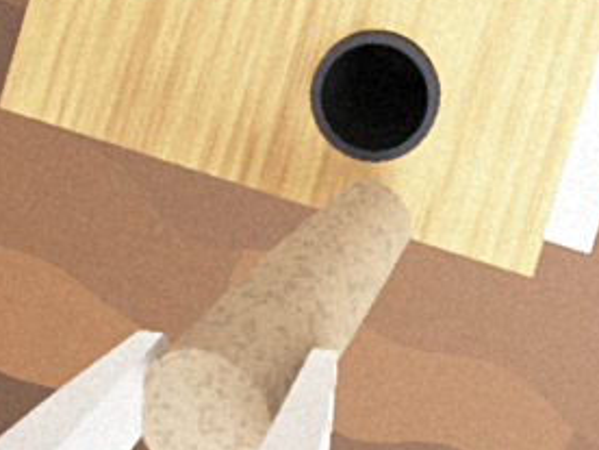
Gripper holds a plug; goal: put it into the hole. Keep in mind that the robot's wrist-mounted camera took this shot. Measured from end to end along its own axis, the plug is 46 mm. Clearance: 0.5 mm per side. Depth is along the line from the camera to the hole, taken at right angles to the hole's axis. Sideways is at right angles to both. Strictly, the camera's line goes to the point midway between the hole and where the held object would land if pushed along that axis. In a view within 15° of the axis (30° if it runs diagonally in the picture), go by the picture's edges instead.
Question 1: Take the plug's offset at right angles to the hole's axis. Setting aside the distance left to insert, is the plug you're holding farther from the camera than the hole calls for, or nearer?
Farther
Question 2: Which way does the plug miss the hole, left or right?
right
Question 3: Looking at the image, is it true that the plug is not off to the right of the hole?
No
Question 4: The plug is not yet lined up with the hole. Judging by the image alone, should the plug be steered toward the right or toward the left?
Toward the left
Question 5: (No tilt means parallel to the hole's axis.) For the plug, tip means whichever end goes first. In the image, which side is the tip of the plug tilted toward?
Right
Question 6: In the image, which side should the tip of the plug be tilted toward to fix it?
Left
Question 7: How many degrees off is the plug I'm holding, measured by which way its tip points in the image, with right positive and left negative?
9.7°
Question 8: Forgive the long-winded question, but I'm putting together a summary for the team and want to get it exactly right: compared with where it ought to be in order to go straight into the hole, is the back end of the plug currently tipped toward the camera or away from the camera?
Away
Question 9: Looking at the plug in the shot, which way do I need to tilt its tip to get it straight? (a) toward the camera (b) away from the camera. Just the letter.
b
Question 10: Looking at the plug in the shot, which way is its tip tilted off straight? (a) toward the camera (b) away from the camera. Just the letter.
a
